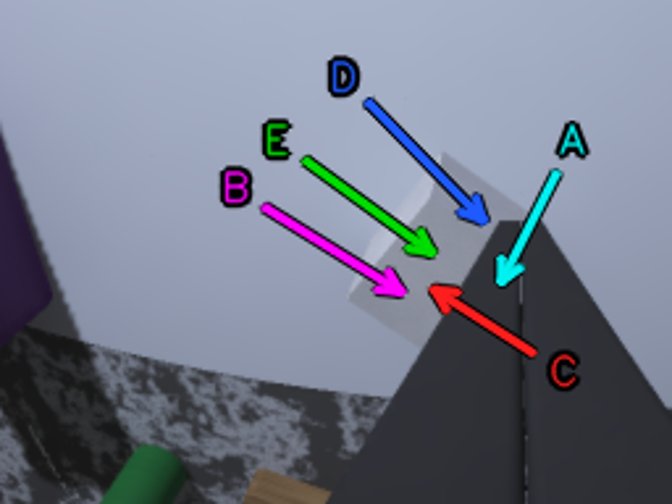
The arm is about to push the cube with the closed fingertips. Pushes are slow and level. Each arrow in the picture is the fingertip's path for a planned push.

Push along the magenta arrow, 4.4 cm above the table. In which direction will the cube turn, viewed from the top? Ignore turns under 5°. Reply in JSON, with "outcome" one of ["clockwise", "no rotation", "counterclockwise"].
{"outcome": "counterclockwise"}
